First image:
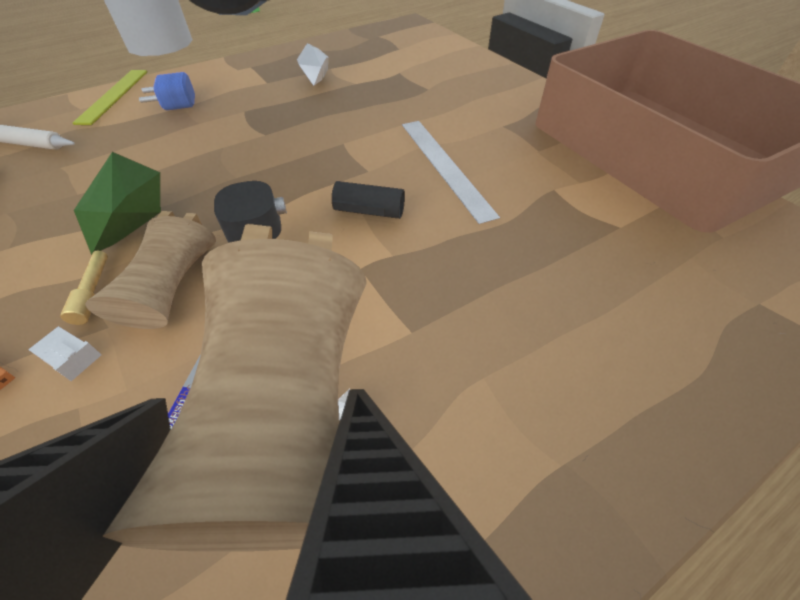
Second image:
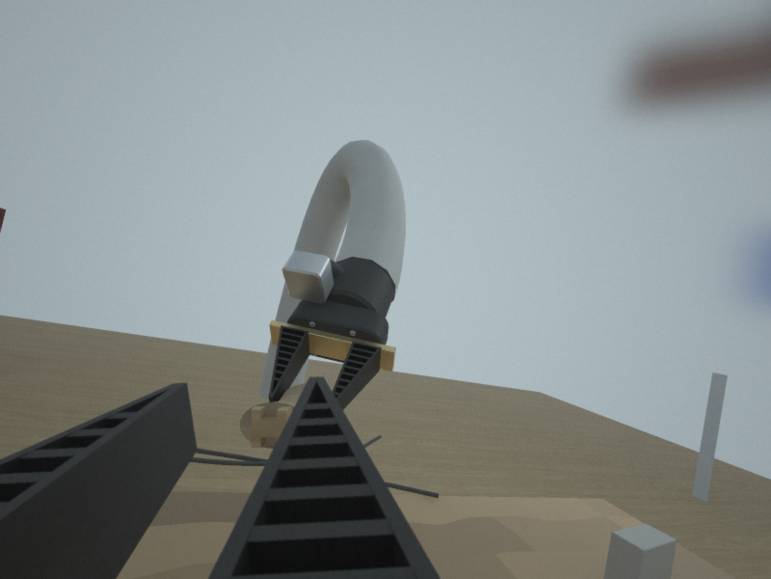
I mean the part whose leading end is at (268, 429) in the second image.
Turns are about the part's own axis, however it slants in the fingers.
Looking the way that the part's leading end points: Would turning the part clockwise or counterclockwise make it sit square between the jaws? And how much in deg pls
12° counterclockwise

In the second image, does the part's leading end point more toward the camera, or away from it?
Toward

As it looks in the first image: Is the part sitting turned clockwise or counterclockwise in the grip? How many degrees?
12° clockwise
